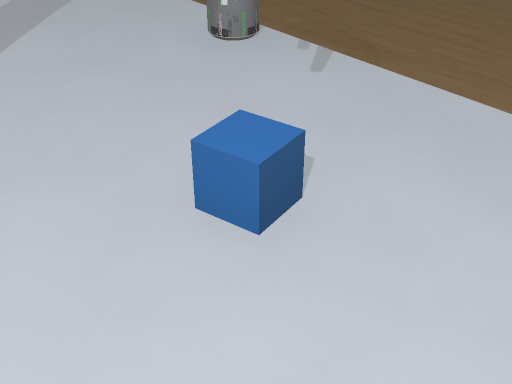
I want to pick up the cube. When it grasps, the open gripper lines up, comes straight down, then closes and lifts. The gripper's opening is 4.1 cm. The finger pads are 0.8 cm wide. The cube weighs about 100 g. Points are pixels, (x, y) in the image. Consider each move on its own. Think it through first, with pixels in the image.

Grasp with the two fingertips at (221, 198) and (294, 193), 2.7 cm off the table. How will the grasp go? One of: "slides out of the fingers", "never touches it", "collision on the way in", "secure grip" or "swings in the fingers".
Way in: clear.
The fingers overlap it by 2.1 cm from their tips.
They meet a corner or a slope.
That's too steep for friction to hold.
Answer: slides out of the fingers

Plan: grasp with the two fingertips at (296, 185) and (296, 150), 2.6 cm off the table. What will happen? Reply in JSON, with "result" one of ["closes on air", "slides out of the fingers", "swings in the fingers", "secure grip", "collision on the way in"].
Way in: clear.
The fingers overlap it by 2.2 cm from their tips.
They meet a corner or a slope.
That's too steep for friction to hold.
Answer: {"result": "slides out of the fingers"}
